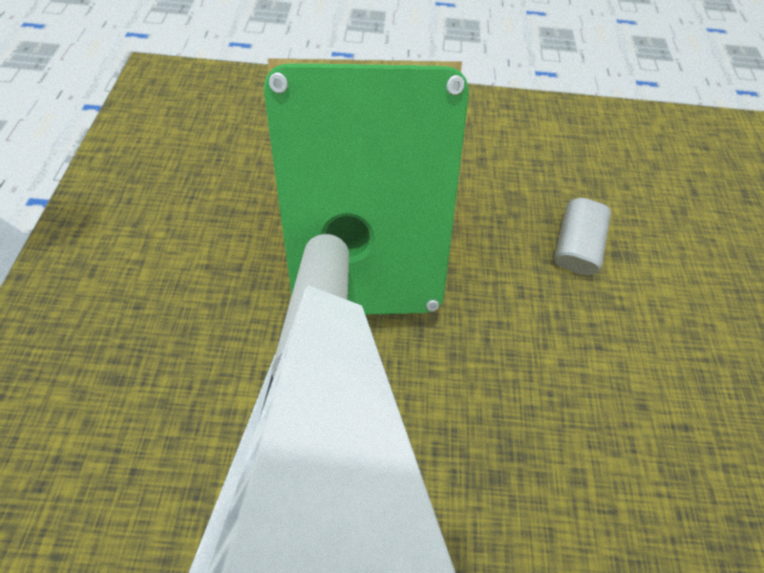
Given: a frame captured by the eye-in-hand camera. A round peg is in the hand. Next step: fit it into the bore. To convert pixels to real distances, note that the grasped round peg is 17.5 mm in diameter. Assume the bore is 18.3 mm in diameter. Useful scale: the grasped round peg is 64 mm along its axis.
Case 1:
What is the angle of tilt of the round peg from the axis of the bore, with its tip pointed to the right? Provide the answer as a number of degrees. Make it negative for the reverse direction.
0
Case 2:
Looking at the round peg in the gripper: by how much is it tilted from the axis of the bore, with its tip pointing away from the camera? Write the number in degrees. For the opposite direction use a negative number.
-1
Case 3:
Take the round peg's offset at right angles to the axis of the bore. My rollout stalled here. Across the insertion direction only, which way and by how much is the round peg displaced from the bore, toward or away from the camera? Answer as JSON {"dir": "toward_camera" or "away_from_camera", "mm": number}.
{"dir": "away_from_camera", "mm": 4.3}
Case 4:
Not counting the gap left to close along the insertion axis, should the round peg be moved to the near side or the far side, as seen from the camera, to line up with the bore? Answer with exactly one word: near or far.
near
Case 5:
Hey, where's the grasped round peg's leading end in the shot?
(326,254)
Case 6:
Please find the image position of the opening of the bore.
(347,239)
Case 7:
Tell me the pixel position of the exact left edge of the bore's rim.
(325,236)
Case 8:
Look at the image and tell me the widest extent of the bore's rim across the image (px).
45 px
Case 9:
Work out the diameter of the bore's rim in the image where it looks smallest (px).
41 px
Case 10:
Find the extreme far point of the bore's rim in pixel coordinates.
(345,258)
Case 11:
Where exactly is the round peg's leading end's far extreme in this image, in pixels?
(325,273)
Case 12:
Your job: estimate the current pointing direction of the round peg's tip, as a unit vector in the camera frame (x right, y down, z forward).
[-0.06, -0.53, 0.85]
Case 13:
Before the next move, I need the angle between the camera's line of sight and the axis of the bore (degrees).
24 degrees
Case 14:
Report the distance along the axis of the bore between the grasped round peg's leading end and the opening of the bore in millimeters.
7.7 mm
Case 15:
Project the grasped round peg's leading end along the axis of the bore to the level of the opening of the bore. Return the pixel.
(328,246)
